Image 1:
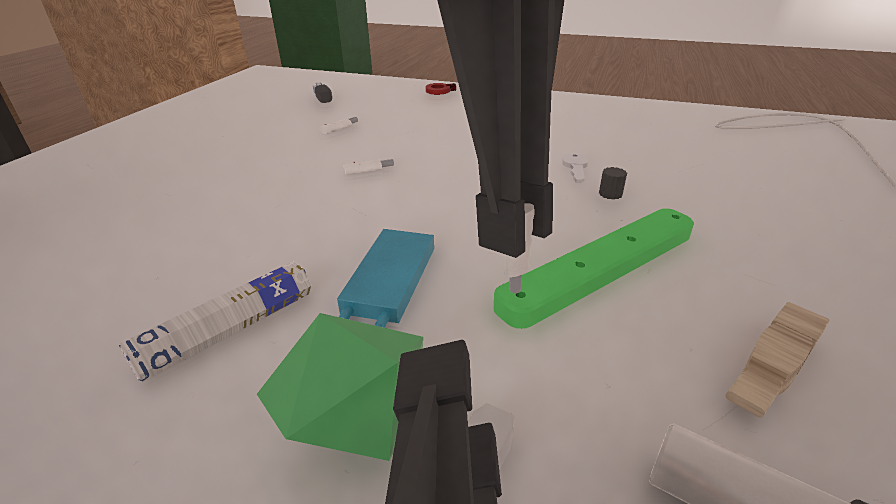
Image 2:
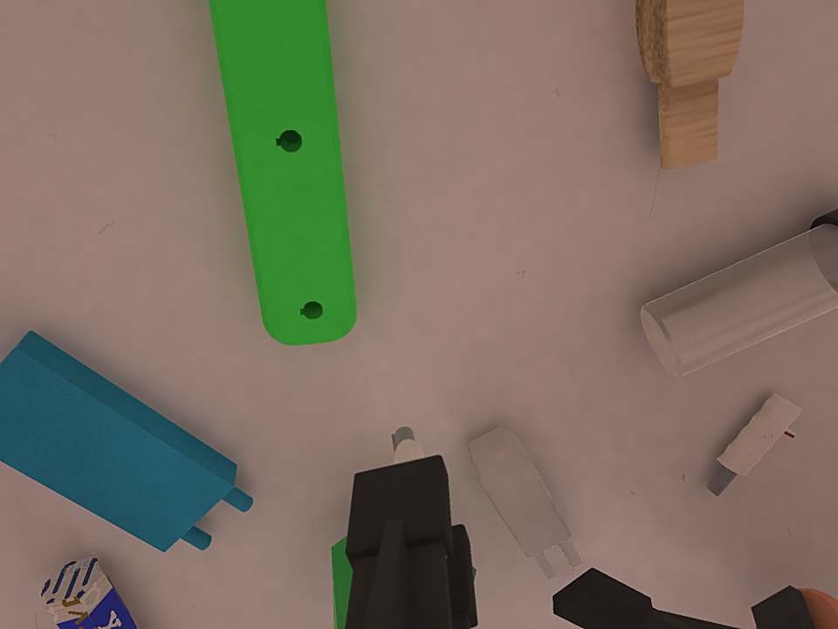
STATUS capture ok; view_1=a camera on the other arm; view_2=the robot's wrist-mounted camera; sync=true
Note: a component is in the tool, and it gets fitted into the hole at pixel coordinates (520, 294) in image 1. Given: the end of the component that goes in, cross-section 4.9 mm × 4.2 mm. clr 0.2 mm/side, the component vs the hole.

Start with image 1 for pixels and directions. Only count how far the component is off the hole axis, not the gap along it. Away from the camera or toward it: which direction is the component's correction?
Away from the camera.
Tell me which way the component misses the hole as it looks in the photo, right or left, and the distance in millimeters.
Left, 2.4 millimeters
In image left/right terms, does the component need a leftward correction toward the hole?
No
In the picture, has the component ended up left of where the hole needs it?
Yes
